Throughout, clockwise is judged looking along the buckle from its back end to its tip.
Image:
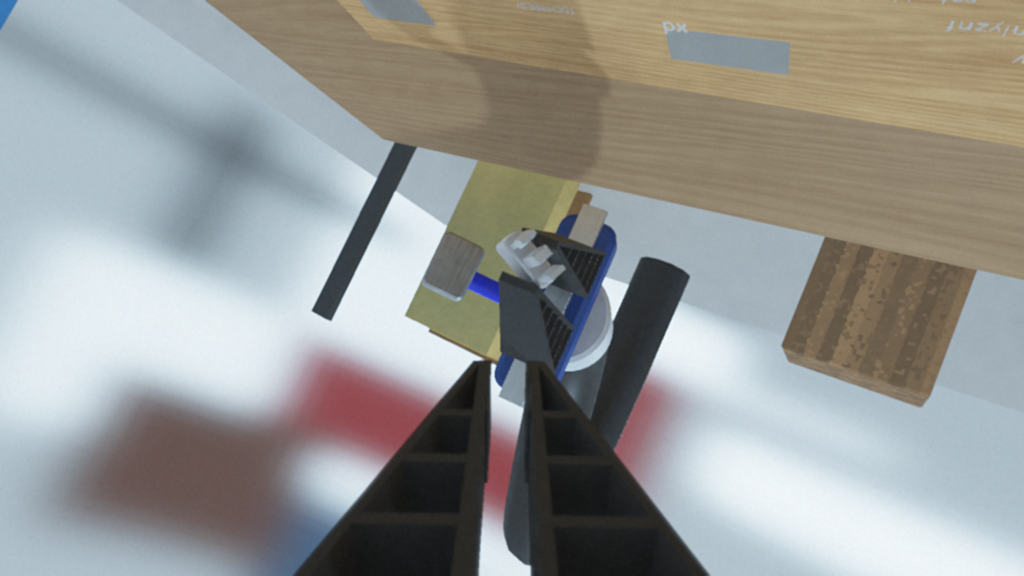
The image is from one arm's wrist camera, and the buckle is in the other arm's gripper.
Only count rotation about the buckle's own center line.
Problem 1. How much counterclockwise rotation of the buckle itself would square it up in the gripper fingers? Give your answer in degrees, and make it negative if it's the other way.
-25
